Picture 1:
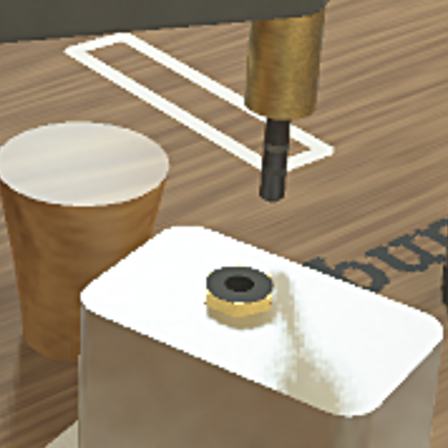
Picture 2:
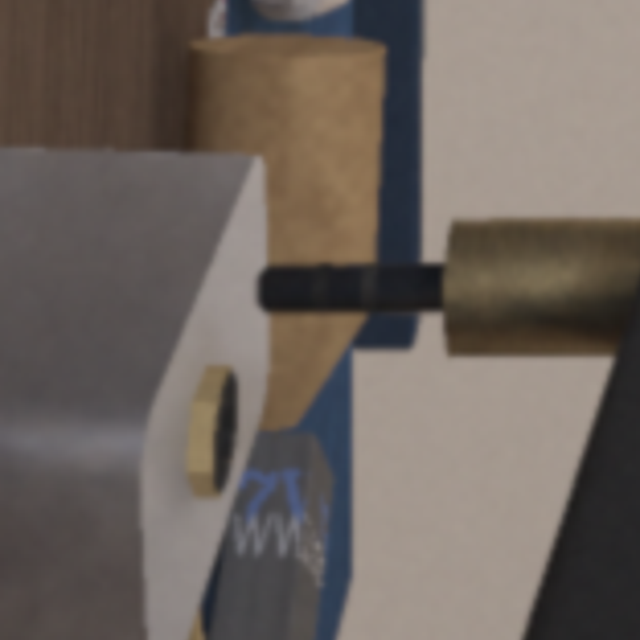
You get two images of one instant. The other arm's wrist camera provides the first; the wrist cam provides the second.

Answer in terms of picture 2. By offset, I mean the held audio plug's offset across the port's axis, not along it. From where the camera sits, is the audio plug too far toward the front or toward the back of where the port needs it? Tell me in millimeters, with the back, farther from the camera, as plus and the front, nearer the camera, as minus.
-12.9 mm
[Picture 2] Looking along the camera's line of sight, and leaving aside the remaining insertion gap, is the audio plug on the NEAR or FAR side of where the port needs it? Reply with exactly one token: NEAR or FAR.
NEAR
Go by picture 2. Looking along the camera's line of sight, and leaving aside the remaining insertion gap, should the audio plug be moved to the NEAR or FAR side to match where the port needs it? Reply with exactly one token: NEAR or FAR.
FAR
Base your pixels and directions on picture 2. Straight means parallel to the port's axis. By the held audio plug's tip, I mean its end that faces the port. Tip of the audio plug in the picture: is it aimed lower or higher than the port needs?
lower
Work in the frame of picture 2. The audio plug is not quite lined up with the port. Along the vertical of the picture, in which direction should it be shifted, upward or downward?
Downward
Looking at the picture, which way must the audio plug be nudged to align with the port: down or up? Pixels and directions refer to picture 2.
Down
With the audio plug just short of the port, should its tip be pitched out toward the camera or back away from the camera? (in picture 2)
Out toward the camera
